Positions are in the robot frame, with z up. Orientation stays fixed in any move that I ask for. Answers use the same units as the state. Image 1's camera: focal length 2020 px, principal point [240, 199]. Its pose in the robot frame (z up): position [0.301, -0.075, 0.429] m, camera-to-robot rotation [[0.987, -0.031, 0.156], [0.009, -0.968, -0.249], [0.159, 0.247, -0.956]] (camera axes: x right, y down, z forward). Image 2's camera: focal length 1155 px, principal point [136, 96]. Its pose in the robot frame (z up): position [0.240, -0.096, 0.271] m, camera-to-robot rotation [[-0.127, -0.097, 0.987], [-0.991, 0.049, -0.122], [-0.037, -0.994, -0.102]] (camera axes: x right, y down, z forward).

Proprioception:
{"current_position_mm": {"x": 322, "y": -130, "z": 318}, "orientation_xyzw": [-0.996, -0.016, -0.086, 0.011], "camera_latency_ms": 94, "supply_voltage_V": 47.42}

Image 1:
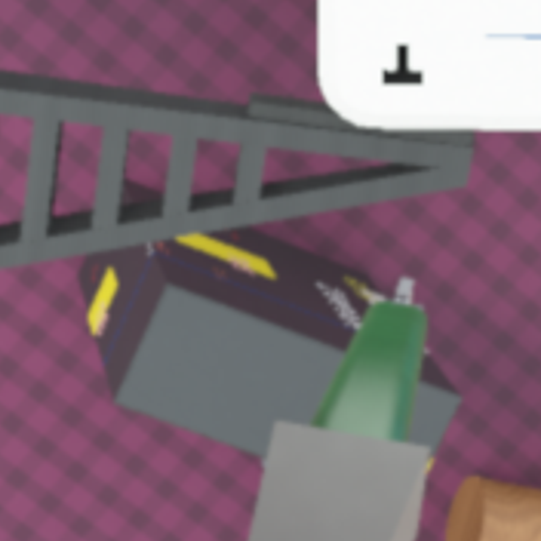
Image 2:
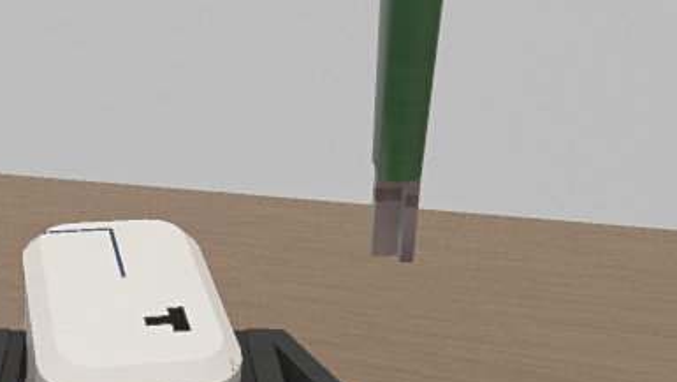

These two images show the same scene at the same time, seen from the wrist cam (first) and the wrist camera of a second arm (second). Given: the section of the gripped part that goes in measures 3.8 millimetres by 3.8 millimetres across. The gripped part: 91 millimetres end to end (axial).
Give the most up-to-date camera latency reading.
94 ms
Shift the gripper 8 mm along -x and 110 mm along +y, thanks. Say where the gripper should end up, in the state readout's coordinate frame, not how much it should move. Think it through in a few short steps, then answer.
Now at {"x": 322, "y": -130, "z": 318}
Move by {"x": -8, "y": 110, "z": 0}
x: 322 - 8 = 314
y: -130 + 110 = -20
z: 318 + 0 = 318
Final answer: {"x": 314, "y": -20, "z": 318}
